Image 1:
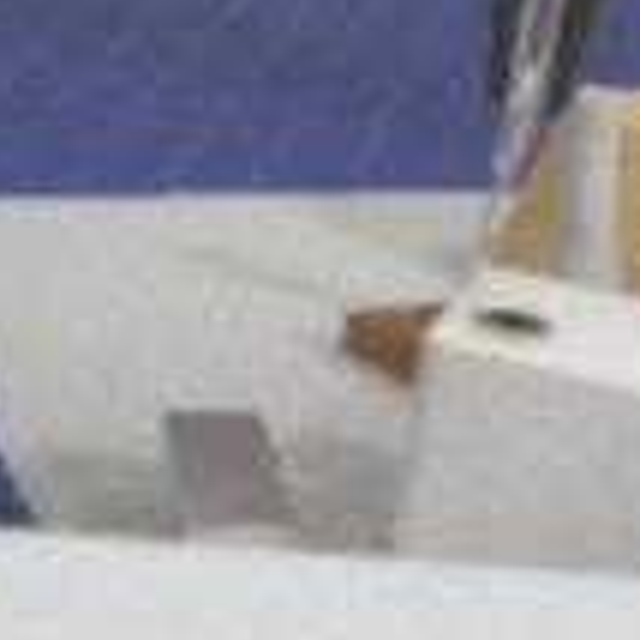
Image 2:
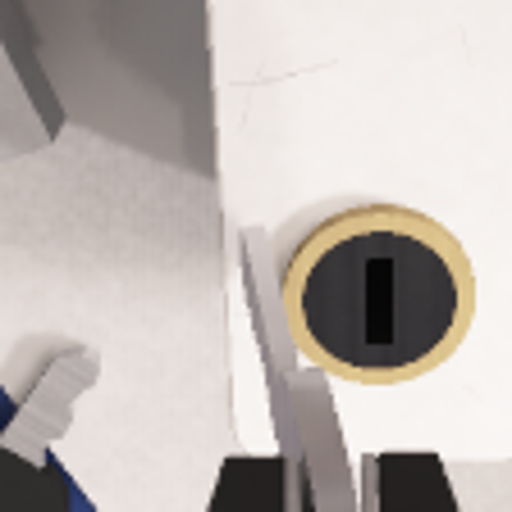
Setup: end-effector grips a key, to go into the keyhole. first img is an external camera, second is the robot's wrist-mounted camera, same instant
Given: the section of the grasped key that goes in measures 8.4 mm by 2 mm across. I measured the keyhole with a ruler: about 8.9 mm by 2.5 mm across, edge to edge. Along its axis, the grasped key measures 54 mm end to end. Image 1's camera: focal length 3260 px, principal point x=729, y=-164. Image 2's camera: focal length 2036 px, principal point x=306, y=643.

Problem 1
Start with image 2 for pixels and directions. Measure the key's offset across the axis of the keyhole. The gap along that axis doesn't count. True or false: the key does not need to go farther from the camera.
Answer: False
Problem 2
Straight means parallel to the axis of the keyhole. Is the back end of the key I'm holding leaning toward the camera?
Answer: No.
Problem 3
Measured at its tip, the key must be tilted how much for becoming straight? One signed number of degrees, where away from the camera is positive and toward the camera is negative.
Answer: +8°
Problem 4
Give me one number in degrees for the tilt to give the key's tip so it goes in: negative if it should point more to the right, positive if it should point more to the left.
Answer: -8°
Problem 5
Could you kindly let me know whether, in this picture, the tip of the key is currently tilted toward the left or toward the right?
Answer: The tip is tilted toward the left.
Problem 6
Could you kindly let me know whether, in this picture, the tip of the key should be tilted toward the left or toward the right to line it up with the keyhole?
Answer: The tip should be tilted toward the right.
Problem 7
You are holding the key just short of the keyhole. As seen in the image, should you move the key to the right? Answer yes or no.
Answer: Yes
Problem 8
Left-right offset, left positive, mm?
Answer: 11.8 mm
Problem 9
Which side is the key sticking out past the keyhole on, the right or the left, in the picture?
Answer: left
